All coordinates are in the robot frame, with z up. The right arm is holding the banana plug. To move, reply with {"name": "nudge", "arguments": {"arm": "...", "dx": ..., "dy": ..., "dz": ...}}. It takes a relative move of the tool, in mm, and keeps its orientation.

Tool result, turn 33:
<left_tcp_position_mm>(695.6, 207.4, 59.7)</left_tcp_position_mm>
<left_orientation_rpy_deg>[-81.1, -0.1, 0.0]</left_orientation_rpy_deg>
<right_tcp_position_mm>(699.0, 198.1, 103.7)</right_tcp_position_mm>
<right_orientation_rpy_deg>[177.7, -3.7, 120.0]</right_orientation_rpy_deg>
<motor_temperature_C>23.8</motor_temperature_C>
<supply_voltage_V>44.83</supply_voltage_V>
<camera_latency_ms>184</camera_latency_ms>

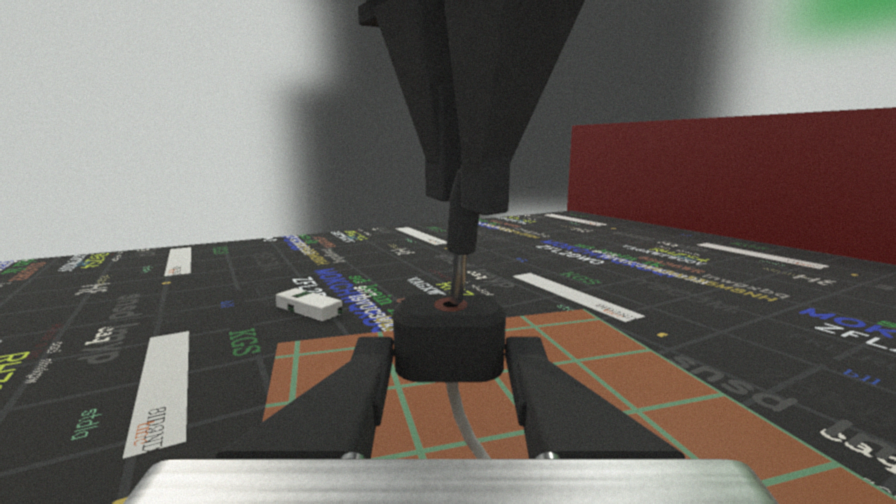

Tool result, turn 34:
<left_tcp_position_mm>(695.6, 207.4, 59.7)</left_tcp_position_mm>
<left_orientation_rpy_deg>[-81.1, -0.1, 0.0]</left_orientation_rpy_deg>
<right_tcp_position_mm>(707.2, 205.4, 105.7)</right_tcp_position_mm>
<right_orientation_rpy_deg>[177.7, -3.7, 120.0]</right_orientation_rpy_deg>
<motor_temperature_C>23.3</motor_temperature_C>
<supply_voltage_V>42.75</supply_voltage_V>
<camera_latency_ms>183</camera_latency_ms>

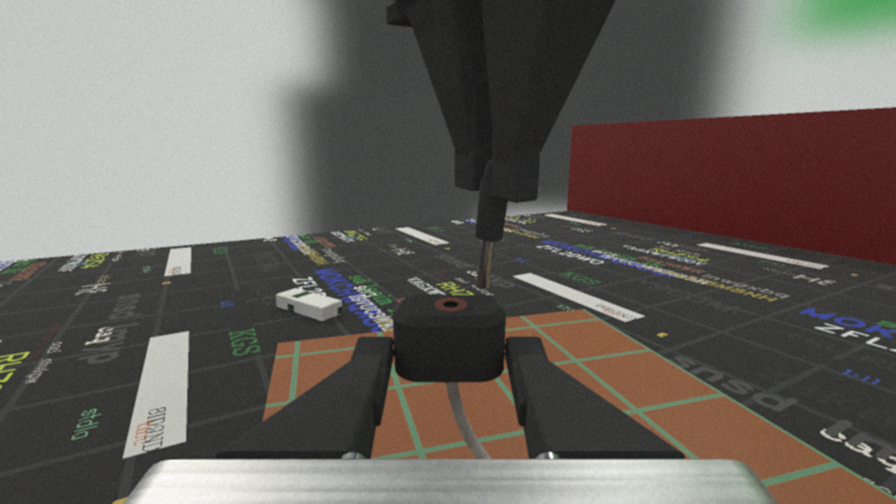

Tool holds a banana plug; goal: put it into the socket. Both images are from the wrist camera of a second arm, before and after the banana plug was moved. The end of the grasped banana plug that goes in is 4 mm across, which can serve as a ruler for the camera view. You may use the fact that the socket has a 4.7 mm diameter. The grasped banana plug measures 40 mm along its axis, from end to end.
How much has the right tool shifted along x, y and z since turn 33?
(8.2, 7.3, 2.0)

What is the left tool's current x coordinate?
695.6 mm
